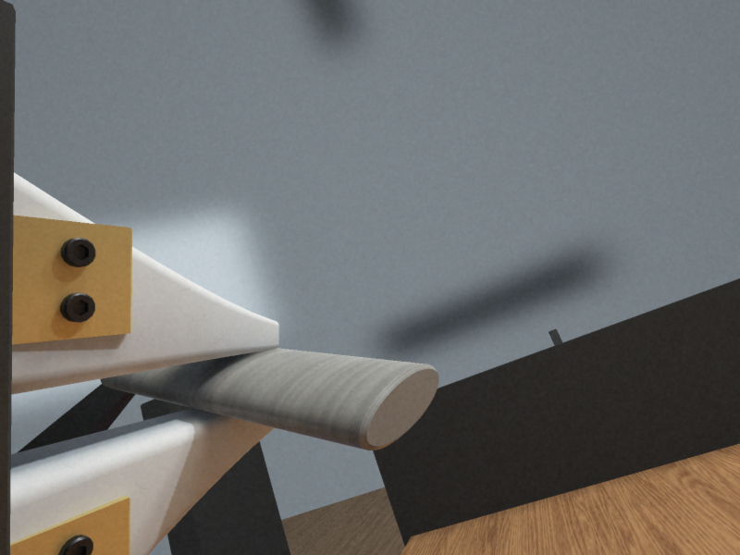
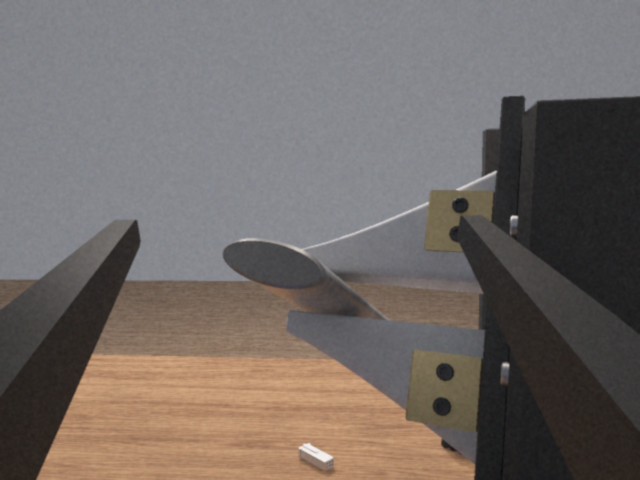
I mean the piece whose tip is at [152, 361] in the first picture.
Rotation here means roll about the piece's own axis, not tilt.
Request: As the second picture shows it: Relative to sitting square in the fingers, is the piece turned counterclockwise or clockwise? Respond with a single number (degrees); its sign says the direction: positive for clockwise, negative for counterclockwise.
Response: 10

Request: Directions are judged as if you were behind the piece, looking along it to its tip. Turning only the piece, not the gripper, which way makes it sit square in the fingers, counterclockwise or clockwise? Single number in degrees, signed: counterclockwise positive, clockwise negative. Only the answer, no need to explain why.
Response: -10

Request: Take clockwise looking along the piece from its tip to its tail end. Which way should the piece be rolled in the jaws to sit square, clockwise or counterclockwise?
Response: Counterclockwise
